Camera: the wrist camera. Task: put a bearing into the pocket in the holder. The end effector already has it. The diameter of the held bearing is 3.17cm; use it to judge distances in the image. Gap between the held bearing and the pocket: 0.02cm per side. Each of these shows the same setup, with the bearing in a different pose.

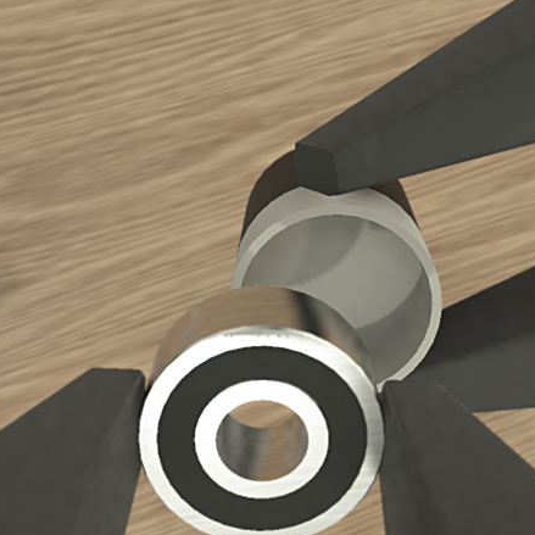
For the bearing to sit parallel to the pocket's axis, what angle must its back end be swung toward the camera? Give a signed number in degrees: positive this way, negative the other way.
0
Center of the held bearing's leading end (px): [262, 390]
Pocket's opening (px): [335, 306]
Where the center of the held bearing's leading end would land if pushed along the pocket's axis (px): [268, 318]
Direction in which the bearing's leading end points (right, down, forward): [-0.02, -0.30, 0.96]
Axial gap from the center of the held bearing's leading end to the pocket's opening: 24.8 mm

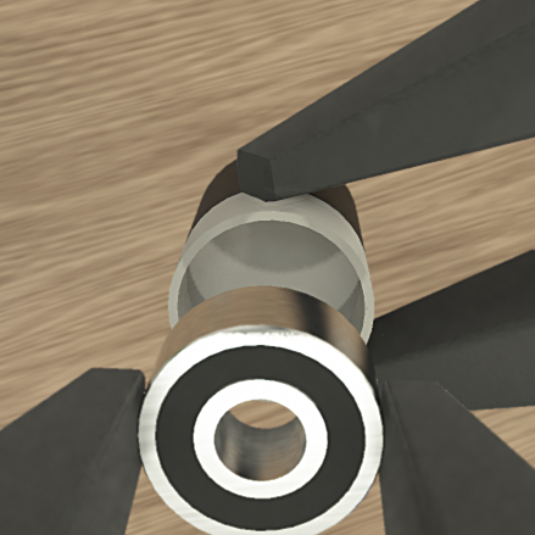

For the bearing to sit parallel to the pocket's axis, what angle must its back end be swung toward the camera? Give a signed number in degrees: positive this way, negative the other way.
0
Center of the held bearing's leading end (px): [264, 390]
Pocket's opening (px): [271, 309]
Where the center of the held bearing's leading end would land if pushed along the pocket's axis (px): [271, 310]
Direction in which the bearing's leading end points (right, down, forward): [0.03, -0.29, 0.96]
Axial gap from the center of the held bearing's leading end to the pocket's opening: 28.4 mm

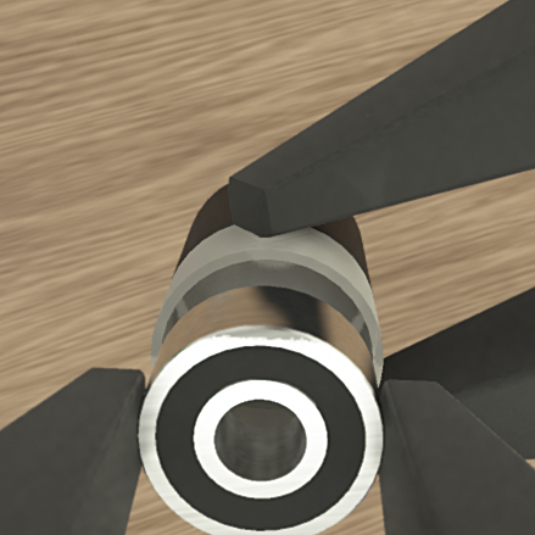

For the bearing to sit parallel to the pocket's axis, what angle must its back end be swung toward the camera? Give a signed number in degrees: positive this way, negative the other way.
0
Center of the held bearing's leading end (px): [264, 390]
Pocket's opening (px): [266, 359]
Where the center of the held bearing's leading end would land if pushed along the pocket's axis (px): [266, 359]
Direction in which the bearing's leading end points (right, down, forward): [0.02, -0.29, 0.96]
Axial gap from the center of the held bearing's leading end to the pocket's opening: 9.8 mm

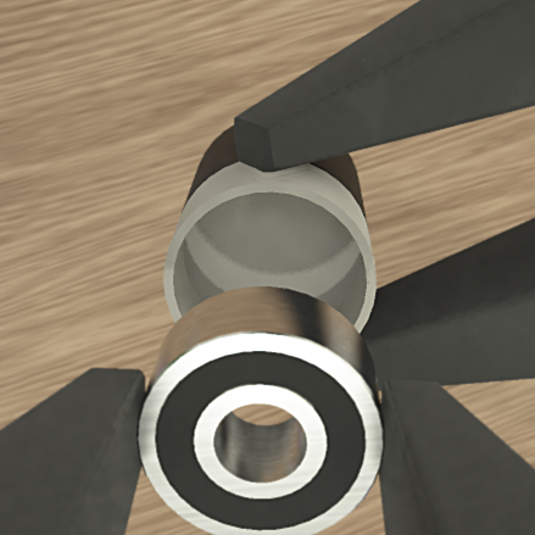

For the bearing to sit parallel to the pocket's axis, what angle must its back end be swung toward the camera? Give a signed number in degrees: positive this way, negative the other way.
0
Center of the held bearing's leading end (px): [264, 388]
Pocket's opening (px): [269, 283]
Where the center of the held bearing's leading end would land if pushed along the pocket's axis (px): [270, 308]
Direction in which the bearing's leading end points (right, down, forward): [0.02, -0.34, 0.94]
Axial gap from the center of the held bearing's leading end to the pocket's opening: 25.5 mm

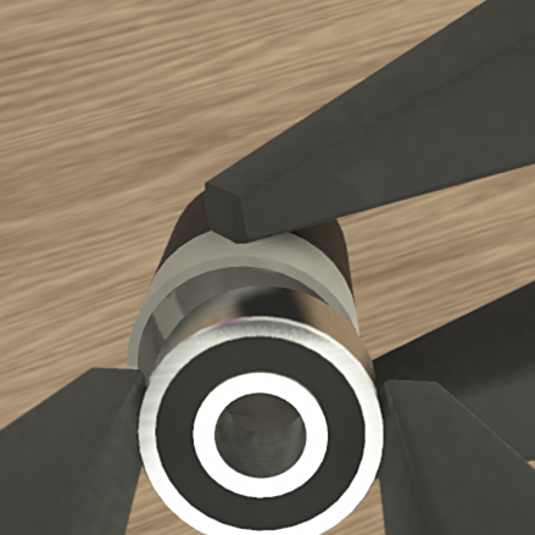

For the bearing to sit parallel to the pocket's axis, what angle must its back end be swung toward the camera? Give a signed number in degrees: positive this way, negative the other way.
-5
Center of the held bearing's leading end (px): [264, 393]
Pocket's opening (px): [244, 366]
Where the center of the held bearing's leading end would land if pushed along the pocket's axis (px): [266, 367]
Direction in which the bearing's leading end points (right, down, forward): [0.02, -0.21, 0.98]
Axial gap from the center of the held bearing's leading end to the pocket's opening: 7.8 mm

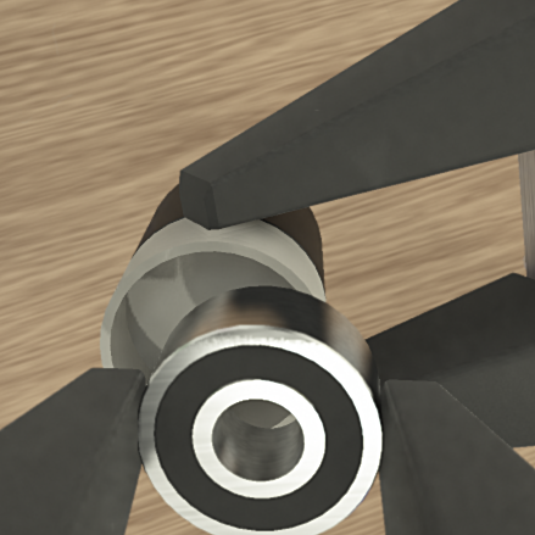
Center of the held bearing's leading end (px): [267, 390]
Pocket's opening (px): [214, 349]
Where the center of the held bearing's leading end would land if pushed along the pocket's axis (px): [269, 353]
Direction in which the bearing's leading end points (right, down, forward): [0.07, -0.29, 0.95]
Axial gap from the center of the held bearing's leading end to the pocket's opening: 11.7 mm

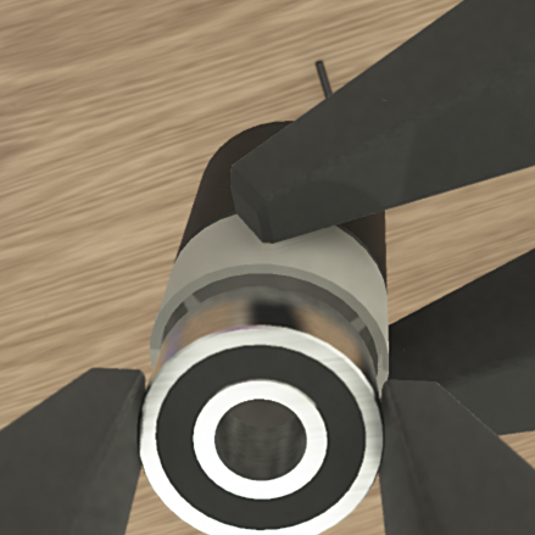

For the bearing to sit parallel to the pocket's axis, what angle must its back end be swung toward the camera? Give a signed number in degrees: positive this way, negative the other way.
-14
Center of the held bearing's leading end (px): [264, 390]
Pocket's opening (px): [268, 363]
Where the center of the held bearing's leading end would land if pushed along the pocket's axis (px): [268, 363]
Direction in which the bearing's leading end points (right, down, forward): [0.02, -0.29, 0.96]
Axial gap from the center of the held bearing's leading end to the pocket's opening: 5.8 mm
